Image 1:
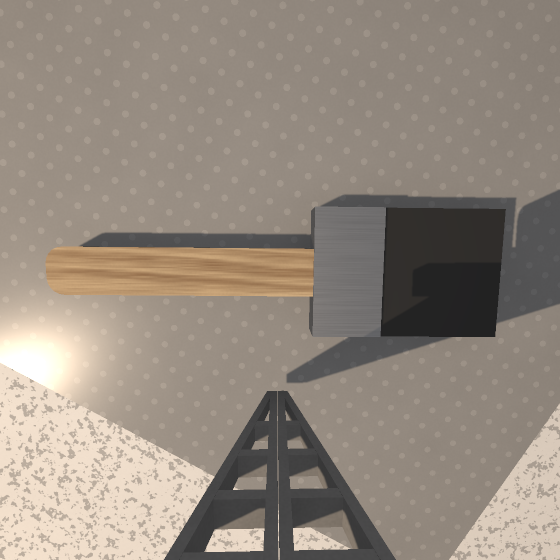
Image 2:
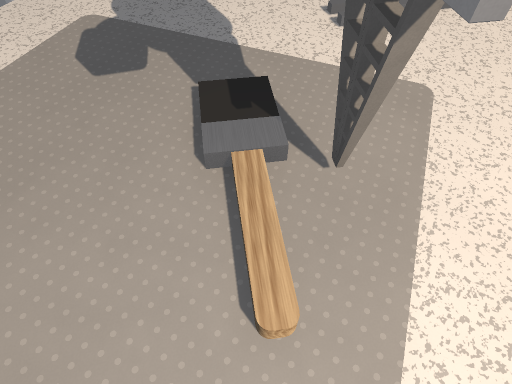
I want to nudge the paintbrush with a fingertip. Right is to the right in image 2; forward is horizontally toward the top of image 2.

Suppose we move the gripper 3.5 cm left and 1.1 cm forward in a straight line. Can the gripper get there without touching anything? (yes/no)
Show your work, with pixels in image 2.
Path of the gripper's tip: (337, 162) to (274, 148)
Height above the table: 0.8 cm to 0.8 cm
After 2.7 cm, a finger hits the paintbrush at (287, 142).
Answer: no
